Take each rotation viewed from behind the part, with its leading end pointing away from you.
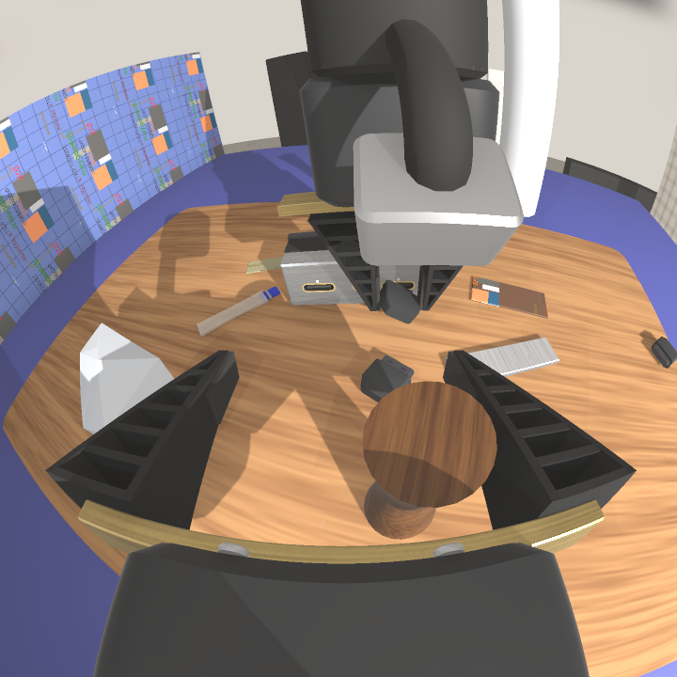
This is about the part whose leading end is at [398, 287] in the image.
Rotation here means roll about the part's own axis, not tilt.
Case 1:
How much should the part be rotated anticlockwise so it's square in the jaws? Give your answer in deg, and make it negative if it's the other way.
30
